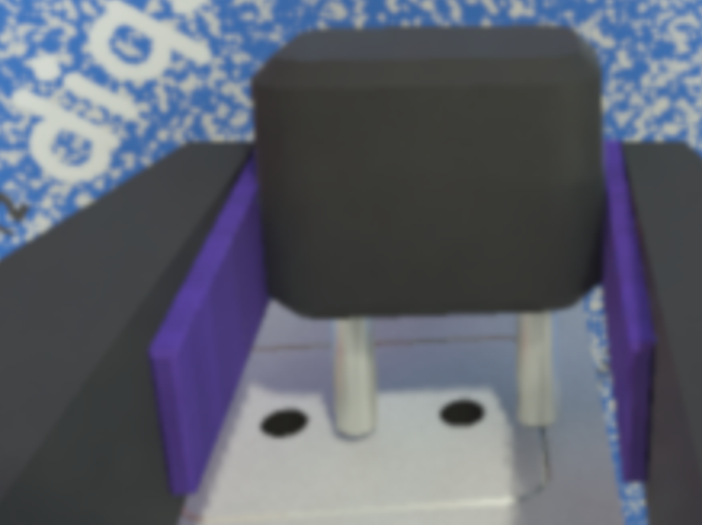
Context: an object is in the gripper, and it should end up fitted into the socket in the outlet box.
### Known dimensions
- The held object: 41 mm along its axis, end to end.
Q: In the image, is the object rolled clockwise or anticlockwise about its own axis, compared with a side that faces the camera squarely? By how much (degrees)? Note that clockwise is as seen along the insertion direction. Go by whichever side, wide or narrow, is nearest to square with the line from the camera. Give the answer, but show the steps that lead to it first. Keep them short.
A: Across its leading end, its midline runs from (337, 428) to (558, 419)
Square to the camera, that would run from (336, 433) to (557, 415)
So it's rolled about 5° clockwise
Final answer: Clockwise, 5°
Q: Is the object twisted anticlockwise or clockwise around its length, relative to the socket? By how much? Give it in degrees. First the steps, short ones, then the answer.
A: Across its leading end, its midline runs from (337, 428) to (558, 419)
Matched to the socket, that would run from (337, 431) to (557, 416)
So it's rolled about 3° clockwise
Final answer: Clockwise, 3°
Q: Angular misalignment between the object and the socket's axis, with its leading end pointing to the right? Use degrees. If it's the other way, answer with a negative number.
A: 0
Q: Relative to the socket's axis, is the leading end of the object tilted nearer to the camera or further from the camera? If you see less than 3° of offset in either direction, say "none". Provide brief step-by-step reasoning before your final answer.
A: Leading end at (448, 424)
30 mm back along its center line: (438, 151)
If it were straight, that would be at (441, 169)
The difference has a component of 22.4 px further from the camera
At about 4.32 px/mm, that's 22.4 / 4.32 = 5.2 mm
Its back end leans asin(5.2 / 30) = 10° that way, so its leading end points nearer to the camera
Final answer: Nearer
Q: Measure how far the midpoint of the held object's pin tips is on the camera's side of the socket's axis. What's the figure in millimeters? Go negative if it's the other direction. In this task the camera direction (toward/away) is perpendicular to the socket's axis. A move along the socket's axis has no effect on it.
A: 4.7
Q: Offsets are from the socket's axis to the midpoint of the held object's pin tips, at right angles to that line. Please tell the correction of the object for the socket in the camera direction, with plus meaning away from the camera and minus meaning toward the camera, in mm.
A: +4.7 mm
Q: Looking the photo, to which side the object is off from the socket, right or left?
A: Right
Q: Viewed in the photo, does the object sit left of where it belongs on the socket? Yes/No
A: No
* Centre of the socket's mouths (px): (374, 418)
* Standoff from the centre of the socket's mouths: 1.9 mm
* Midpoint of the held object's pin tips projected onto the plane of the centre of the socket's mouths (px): (449, 438)
